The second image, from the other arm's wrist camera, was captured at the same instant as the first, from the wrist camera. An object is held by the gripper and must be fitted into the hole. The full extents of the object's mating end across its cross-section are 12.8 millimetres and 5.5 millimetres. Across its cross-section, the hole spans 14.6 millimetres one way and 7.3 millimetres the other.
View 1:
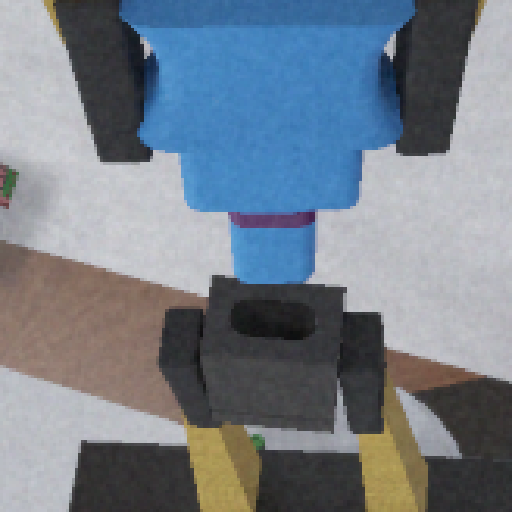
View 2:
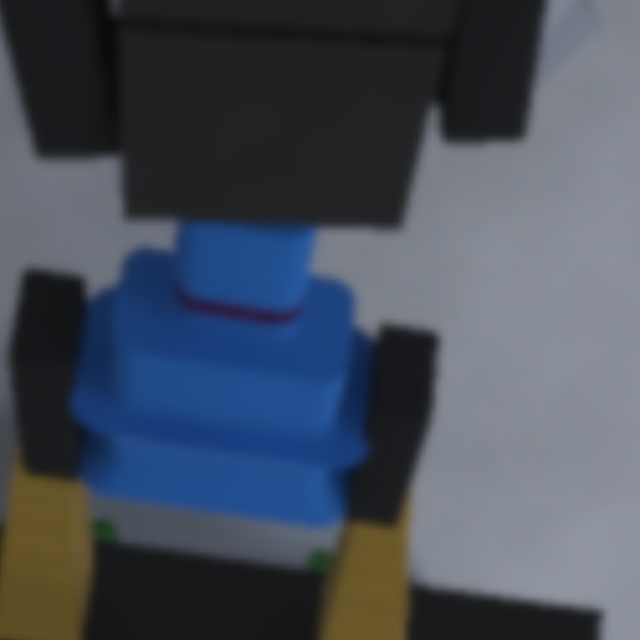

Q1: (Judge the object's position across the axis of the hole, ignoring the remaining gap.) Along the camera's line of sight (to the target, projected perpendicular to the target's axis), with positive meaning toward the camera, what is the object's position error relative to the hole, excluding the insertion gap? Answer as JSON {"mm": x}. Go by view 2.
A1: {"mm": -2.6}
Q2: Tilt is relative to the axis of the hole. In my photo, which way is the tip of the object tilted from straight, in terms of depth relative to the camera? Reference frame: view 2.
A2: Toward the camera
